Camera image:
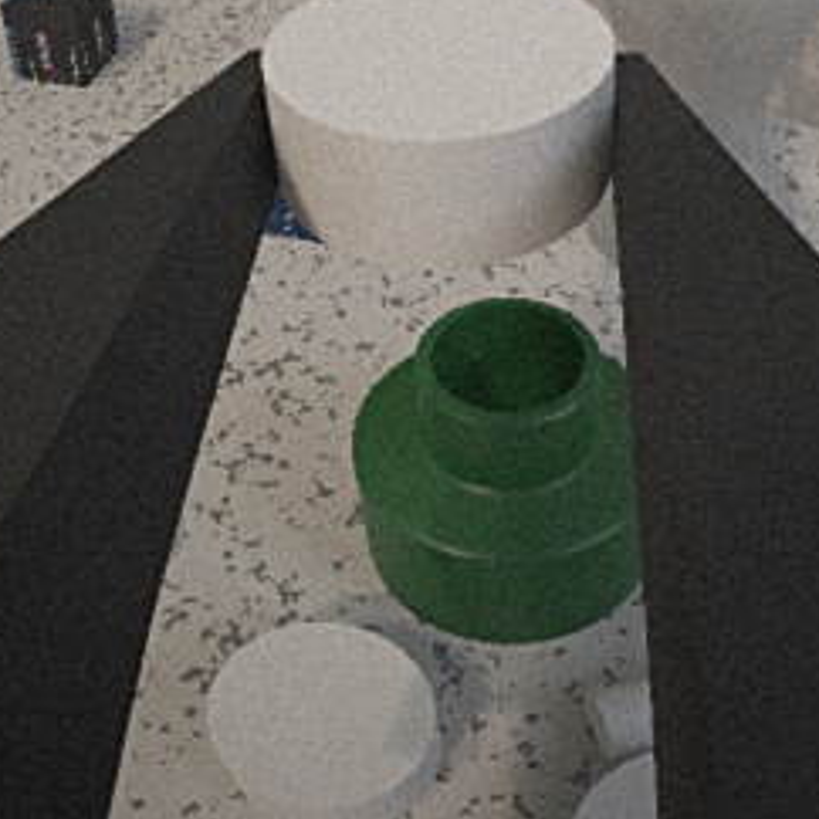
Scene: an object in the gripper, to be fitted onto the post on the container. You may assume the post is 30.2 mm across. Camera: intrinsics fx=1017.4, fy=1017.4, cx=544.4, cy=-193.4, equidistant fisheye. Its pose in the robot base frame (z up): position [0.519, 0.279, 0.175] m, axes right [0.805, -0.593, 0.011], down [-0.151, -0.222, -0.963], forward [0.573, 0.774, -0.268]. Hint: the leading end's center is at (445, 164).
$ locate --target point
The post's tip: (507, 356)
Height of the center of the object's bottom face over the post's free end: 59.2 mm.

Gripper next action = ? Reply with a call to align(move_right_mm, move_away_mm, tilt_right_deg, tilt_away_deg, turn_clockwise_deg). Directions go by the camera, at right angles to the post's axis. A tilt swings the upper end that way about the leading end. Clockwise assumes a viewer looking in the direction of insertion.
align(7.2, 27.6, 1, 0, 0)
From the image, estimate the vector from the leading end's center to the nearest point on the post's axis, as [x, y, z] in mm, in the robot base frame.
[20.9, 19.5, 0.0]
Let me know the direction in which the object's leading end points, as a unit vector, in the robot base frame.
[0.02, -0.01, -1.00]
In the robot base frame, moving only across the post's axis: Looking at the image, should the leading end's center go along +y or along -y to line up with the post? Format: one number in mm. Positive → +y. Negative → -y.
19.5
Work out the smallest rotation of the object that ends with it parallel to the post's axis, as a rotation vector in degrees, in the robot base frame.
[1, 1, 0]
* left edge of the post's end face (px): (417, 357)
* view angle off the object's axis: 54.4 deg
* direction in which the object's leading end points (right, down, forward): [0.01, 0.96, 0.27]
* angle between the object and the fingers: 90.0 deg
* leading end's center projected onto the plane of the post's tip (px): (464, 491)
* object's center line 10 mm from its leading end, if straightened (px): (442, 85)
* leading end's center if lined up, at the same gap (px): (504, 40)
